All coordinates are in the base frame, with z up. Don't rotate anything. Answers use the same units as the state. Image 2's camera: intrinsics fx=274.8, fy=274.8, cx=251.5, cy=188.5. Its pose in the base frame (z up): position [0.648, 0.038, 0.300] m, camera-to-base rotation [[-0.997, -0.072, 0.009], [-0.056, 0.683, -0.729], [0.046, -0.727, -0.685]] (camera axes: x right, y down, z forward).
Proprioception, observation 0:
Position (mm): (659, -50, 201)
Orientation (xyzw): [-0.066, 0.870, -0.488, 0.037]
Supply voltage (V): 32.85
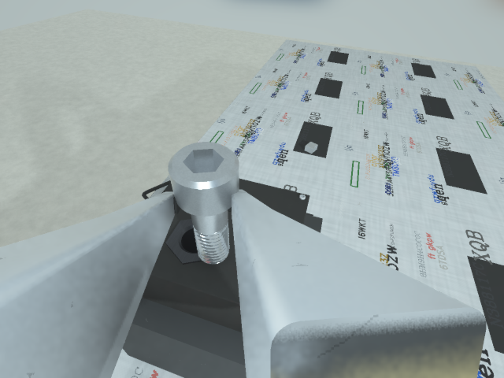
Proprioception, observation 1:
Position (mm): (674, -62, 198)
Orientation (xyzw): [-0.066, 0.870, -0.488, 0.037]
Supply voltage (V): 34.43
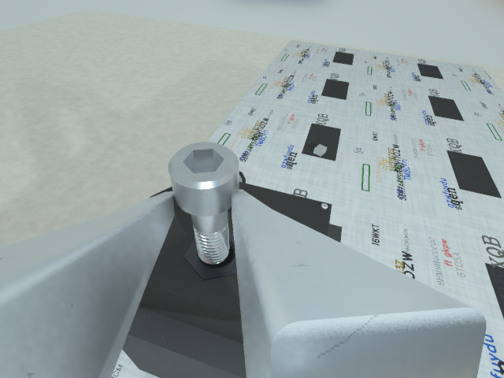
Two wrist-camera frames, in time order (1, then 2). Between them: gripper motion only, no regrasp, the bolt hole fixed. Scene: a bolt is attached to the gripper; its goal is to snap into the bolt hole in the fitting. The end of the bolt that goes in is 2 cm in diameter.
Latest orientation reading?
[-0.066, 0.870, -0.488, 0.037]

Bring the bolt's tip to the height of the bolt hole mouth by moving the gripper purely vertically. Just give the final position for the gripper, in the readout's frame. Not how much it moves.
(674, -62, 197)
